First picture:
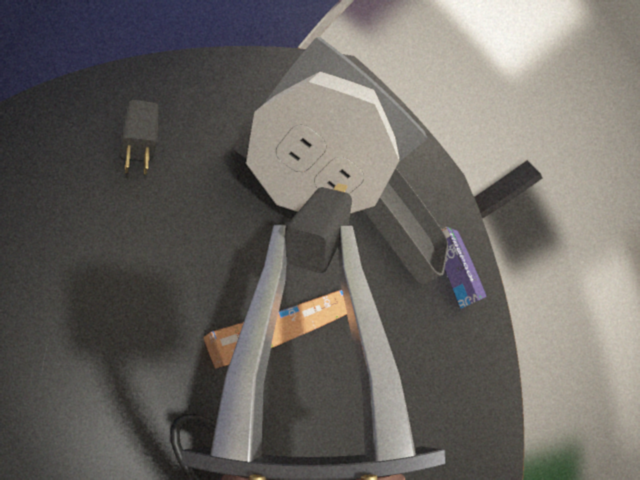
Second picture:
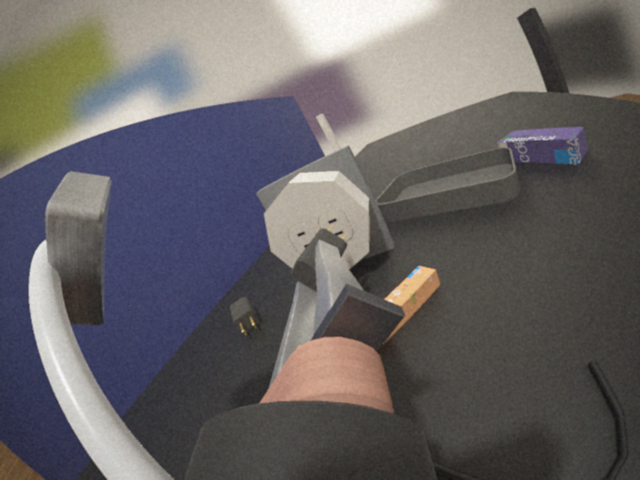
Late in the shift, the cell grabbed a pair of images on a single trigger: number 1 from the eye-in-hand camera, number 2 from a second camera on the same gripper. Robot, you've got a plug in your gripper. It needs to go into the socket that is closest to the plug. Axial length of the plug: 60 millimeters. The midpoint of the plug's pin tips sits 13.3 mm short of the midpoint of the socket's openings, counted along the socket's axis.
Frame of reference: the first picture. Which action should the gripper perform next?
Tilt the plug's back end 11 degrees to the right and 7 degrees away from the viewer, pivoting on its tip. Twist it 37 degrees clockwise, as seen from its back end. Move the plug 3.7 mm to the left and 1.7 mm toward the viewer. Then guide it straight in.
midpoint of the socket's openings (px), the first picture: (338, 179)
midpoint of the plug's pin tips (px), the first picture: (341, 194)
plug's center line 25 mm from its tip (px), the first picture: (329, 213)
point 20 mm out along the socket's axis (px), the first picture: (335, 196)
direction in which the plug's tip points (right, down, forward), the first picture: [0.34, -0.56, 0.75]
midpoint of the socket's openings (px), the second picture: (335, 227)
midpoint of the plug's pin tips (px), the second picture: (337, 231)
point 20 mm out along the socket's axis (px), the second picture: (332, 237)
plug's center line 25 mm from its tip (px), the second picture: (327, 247)
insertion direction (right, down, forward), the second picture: [0.18, -0.44, 0.88]
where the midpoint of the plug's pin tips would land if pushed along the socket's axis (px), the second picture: (339, 225)
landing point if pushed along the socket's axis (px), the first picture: (343, 182)
